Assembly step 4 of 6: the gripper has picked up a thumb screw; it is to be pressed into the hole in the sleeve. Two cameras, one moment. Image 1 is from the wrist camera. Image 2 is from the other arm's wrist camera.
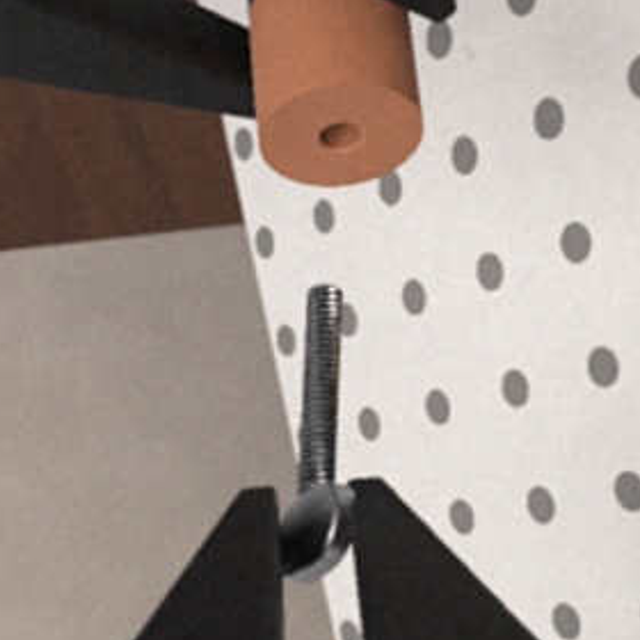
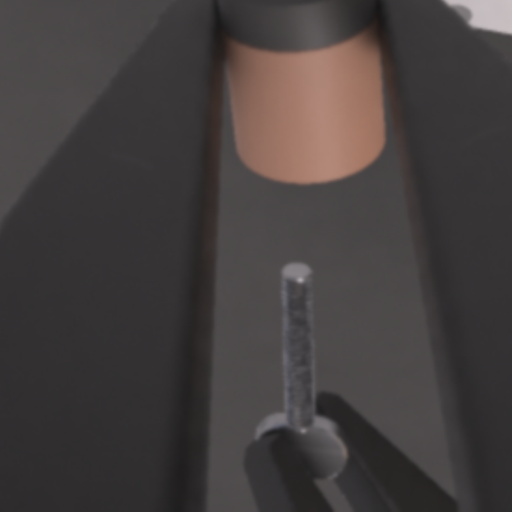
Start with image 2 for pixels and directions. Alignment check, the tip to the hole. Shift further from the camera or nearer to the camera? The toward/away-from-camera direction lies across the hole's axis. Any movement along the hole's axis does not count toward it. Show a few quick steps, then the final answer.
Image 2: tip at (296, 270), hole at (310, 139)
Image 1: tip at (324, 292), hole at (340, 137)
Let g be the gap along the axis, d the offset away from image 2's camera, and s the offset to the right in image 2
s ≈ -3.4 mm
In image 2 it looks 16.7 mm out along the axis: 0.83 g - 0.55 d - 0.01 s = 16.7
In image 1 it looks 16.0 mm out along the axis: 0.8 g + 0.42 d - 0.44 s = 16.0
Solving: g = 19.0 mm, d = -1.6 mm
Answer: further
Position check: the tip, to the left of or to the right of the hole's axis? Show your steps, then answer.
Tip at (296, 270), hole at (310, 139)
Gap along the axis ≈ 19.0 mm
Pushed straight in, it lands at (283, 148)
Its miss has a component of 27.3 px to the left
Scale that way ≈ 8.09 px/mm
Offset = 27.3 / 8.09 = 3.4 mm
Answer: left
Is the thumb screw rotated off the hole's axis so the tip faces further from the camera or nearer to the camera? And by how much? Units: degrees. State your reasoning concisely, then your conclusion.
Tip at (296, 270)
20 mm back along its center line: (299, 397)
If it were straight, that would be at (309, 387)
The difference has a component of 10.1 px nearer to the camera
At about 5.41 px/mm, that's 10.1 / 5.41 = 1.9 mm
Its rear end leans asin(1.9 / 20) = 5° that way, so its tip points further from the camera
Answer: 5 deg further
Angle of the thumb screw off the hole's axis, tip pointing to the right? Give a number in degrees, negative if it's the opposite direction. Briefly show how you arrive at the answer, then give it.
Tip at (296, 270)
20 mm back along its center line: (299, 397)
If it were straight, that would be at (309, 387)
The difference has a component of 10.1 px to the left
At about 7.4 px/mm, that's 10.1 / 7.4 = 1.4 mm
Its rear end leans asin(1.4 / 20) = 4° that way, so its tip points to the right
Answer: +4
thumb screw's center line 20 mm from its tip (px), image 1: (317, 459)
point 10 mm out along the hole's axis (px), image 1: (348, 211)
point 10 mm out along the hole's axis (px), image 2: (316, 204)
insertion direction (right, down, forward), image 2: [-0.12, -0.90, -0.43]
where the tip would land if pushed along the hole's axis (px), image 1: (311, 149)
